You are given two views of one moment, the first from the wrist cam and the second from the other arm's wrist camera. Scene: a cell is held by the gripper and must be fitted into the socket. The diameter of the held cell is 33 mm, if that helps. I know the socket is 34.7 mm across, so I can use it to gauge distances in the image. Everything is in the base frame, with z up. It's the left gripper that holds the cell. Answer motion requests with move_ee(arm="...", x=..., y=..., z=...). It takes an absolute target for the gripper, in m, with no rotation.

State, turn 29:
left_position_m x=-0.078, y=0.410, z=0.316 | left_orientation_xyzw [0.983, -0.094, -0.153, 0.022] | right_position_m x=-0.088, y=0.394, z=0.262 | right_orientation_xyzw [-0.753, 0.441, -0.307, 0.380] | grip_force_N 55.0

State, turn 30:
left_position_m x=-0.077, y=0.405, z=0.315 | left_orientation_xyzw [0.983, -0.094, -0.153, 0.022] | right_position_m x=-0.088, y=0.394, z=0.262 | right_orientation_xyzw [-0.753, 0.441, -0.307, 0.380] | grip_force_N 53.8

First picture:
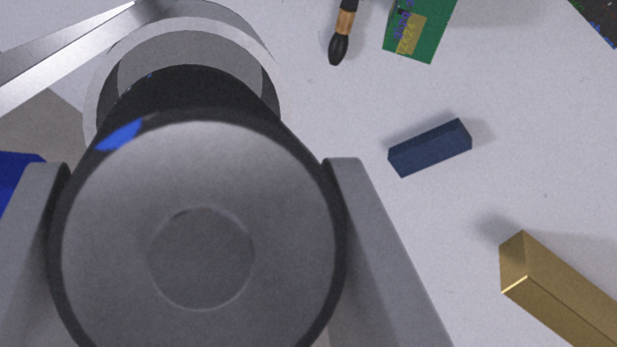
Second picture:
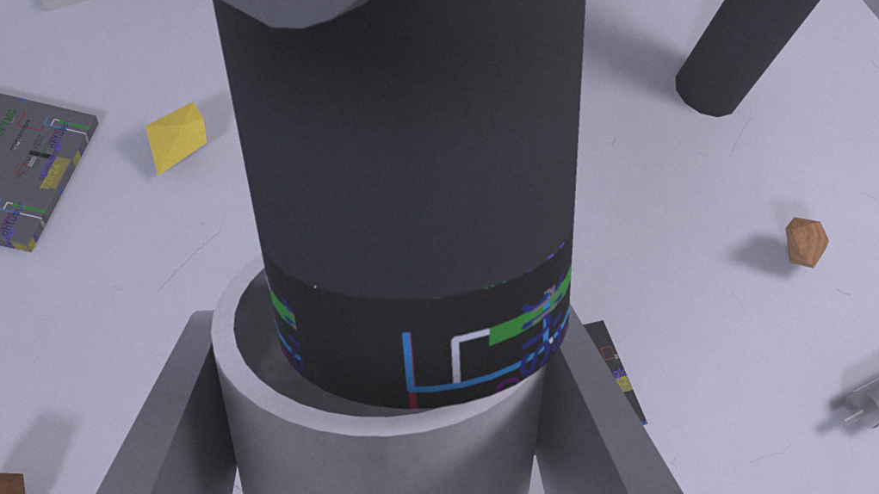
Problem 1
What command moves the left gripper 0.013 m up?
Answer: move_ee(arm="left", x=-0.077, y=0.405, z=0.328)
